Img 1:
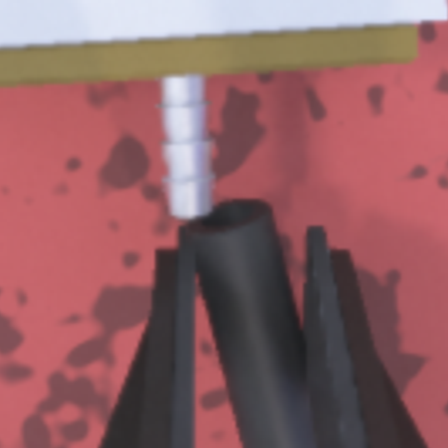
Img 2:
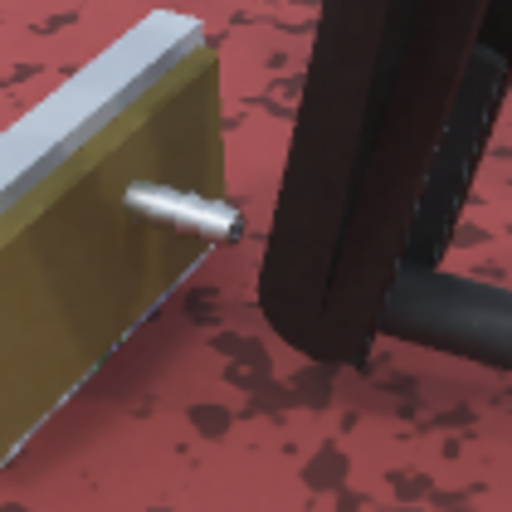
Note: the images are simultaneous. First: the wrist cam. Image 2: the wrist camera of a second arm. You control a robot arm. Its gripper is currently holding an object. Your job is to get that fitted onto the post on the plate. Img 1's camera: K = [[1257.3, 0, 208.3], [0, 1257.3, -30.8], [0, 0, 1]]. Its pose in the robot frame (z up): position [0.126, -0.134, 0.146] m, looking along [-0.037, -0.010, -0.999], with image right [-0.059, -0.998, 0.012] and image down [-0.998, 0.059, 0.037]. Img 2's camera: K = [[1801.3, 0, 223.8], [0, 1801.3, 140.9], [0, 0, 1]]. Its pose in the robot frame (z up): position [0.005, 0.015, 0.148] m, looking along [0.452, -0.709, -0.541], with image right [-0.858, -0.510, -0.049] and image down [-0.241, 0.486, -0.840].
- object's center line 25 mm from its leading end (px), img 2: x=468, y=318
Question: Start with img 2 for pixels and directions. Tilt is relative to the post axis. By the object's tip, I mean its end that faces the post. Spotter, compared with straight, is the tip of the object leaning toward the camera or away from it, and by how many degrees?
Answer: Toward the camera, 13°
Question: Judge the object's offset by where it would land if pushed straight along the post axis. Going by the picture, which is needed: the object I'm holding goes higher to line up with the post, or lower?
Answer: higher
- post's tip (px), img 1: x=190, y=211
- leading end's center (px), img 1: x=227, y=215
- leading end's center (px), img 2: x=269, y=262
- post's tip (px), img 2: x=236, y=229
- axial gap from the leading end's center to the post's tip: 2.1 mm
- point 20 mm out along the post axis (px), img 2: x=388, y=276
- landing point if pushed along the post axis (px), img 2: x=253, y=257
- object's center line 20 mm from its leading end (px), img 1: x=272, y=390
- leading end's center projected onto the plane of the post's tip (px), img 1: x=226, y=195
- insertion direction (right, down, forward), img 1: [-0.06, -1.00, -0.04]
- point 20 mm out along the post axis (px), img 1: x=202, y=413
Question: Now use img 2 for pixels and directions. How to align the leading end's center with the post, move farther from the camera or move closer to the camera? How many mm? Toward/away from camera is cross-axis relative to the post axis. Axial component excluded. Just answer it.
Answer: closer, 7.0 mm
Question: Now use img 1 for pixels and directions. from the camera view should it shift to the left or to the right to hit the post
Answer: to the left
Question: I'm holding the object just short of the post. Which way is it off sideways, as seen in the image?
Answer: Right.
